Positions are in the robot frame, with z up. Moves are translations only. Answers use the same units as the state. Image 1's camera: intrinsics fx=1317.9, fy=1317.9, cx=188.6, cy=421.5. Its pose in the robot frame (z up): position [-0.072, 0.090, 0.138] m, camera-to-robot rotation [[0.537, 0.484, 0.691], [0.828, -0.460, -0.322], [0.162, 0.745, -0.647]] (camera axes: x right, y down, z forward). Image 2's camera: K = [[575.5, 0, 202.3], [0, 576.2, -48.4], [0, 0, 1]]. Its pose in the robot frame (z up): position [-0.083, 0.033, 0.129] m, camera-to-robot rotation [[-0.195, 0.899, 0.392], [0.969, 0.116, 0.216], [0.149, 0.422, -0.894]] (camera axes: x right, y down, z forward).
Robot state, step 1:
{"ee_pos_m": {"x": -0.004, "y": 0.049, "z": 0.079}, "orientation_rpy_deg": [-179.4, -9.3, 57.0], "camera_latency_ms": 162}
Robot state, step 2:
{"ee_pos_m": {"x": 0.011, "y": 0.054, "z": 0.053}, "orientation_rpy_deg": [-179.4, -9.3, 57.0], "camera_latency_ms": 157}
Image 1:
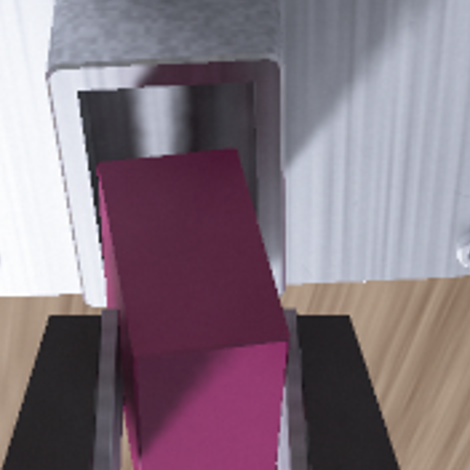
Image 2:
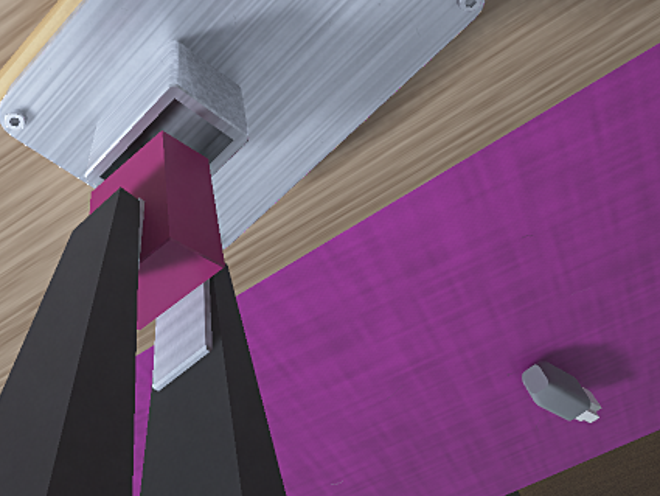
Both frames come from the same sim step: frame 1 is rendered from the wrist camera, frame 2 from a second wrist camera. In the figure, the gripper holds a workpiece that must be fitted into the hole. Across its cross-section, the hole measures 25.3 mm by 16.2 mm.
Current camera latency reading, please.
157 ms

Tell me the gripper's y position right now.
0.054

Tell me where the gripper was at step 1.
{"x": -0.004, "y": 0.049, "z": 0.079}
